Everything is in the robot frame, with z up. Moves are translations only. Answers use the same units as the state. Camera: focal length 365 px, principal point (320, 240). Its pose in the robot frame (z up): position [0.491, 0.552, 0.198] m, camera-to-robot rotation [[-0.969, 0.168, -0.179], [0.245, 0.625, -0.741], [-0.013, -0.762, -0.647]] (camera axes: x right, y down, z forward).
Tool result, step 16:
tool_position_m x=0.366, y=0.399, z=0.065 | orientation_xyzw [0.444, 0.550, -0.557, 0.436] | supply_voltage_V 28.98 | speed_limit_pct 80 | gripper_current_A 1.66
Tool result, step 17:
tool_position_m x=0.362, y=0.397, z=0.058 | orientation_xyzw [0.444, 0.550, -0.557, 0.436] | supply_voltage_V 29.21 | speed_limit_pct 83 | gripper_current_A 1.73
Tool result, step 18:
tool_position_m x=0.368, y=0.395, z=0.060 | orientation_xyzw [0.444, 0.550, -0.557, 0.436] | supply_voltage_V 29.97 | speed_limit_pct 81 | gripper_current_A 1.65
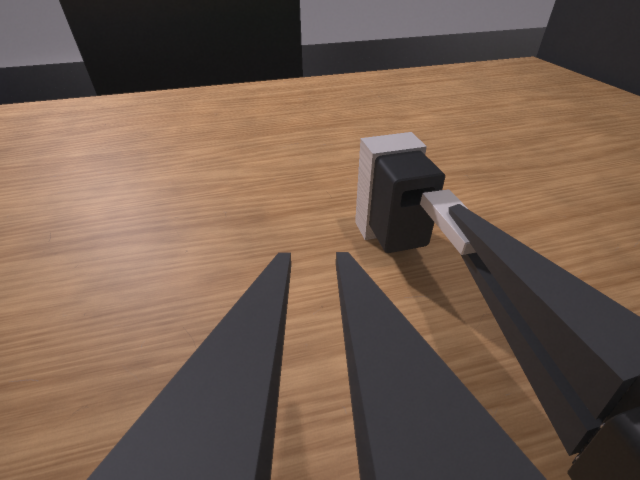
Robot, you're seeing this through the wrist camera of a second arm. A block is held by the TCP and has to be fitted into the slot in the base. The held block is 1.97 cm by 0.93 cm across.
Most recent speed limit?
81%
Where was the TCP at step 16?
x=0.366, y=0.399, z=0.065
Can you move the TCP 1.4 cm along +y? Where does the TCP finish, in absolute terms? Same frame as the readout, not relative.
x=0.368, y=0.409, z=0.060
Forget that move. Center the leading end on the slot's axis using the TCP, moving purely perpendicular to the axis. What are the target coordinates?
x=0.380, y=0.395, z=0.061
